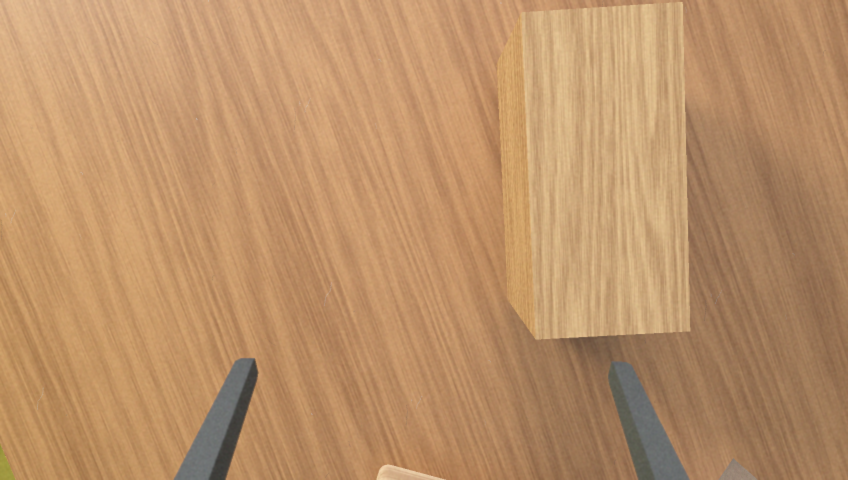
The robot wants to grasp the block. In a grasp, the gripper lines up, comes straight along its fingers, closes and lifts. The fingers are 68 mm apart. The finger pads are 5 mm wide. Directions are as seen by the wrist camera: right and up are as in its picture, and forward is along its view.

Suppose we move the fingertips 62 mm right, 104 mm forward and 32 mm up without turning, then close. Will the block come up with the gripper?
Yes.

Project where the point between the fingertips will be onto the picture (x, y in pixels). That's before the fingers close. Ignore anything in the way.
(593, 218)

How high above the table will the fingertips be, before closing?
58 mm

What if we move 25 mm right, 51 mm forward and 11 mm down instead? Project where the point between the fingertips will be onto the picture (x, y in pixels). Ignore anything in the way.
(519, 365)

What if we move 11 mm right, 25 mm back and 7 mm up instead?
(506, 355)

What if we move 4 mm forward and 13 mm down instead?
(432, 426)

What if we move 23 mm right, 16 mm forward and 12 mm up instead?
(537, 297)

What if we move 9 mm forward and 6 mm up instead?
(431, 330)

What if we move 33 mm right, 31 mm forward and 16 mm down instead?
(565, 404)

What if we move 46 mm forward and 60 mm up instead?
(429, 110)
